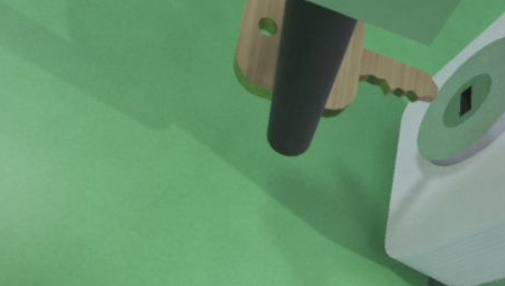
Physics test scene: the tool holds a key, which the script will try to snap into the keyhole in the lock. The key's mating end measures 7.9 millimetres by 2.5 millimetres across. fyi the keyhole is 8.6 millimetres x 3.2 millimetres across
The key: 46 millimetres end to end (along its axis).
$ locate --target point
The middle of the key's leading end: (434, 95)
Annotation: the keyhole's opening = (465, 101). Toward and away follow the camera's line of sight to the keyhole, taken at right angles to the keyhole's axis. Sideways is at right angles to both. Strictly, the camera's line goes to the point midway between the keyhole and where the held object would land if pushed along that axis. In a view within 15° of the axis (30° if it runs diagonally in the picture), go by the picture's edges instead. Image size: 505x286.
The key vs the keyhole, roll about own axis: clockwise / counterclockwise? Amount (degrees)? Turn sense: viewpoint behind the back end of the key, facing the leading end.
clockwise, 12°
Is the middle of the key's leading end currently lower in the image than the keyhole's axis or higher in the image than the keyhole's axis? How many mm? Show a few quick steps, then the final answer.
Leading end at (434, 95), keyhole at (465, 101)
Gap along the axis ≈ 9.9 mm
Pushed straight in, it lands at (464, 117)
Its miss has a component of 13.9 px down in the image
Scale that way ≈ 4.88 px/mm
Offset = 13.9 / 4.88 = 2.8 mm
So: lower, 2.8 mm
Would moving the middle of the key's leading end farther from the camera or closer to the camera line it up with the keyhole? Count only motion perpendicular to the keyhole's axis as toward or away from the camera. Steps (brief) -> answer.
Leading end at (434, 95), keyhole at (465, 101)
Gap along the axis ≈ 9.9 mm
Pushed straight in, it lands at (464, 117)
Its miss has a component of 9.1 px closer to the camera
Scale that way ≈ 2.07 px/mm
Offset = 9.1 / 2.07 = 4.4 mm
So: farther
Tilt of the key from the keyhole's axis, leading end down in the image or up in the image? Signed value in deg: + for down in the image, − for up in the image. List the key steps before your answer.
Leading end at (434, 95)
30 mm back along its center line: (315, 51)
If it were straight, that would be at (327, 20)
The difference has a component of 32.3 px down in the image
At about 5.52 px/mm, that's 32.3 / 5.52 = 5.9 mm
Its back end leans asin(5.9 / 30) = 11° that way, so its leading end points up in the image
So: -11
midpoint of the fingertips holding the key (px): (313, 70)
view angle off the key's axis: 61°
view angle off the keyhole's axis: 61°
